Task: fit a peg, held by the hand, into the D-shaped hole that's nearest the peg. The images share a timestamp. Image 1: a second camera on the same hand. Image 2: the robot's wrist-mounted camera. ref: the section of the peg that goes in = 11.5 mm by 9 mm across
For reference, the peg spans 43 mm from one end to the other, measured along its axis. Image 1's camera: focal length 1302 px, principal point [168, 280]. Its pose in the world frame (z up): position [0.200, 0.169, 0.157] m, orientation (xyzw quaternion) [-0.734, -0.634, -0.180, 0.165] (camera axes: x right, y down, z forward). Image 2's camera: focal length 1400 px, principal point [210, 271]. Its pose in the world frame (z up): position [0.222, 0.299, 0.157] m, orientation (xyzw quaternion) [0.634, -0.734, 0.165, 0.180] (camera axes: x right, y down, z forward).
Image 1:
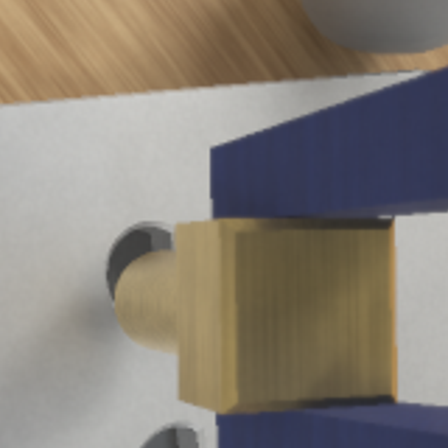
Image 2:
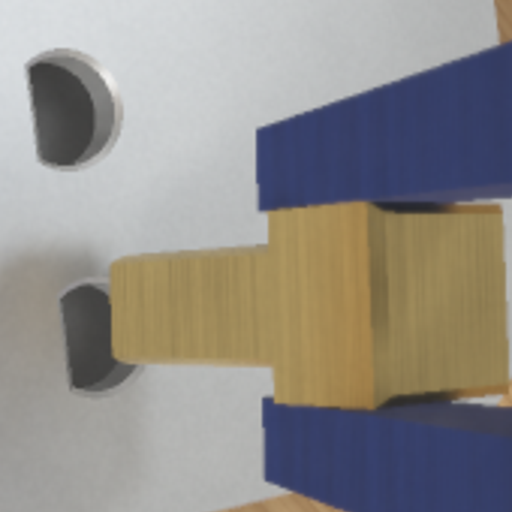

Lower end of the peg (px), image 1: [161, 300]
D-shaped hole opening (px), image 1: [153, 275]
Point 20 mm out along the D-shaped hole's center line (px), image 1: [241, 272]
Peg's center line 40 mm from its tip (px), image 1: [300, 313]
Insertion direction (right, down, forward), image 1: [-0.47, 0.01, 0.88]
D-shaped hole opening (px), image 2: [98, 337]
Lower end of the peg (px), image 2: [135, 309]
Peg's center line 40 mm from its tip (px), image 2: [422, 302]
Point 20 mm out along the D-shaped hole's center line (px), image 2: [183, 343]
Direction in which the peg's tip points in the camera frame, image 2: [-0.63, 0.04, 0.78]
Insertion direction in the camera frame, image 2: [-0.47, 0.01, 0.88]
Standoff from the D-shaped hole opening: 5.4 mm
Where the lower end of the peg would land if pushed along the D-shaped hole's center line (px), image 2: [113, 308]
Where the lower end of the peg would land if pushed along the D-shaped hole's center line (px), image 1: [140, 300]

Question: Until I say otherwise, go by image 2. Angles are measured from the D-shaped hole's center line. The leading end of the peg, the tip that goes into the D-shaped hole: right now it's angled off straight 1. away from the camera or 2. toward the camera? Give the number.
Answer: 2

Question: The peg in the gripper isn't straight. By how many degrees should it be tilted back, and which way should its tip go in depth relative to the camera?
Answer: 10.6°, tip away from the camera

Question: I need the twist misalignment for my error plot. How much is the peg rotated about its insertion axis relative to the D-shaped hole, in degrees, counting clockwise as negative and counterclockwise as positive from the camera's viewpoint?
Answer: -6.9°

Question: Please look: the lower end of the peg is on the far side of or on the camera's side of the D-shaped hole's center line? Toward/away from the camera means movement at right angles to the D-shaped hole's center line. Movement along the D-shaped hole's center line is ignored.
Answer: Far side

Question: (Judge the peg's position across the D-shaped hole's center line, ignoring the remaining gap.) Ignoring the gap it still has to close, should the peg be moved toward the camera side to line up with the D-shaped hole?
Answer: Yes
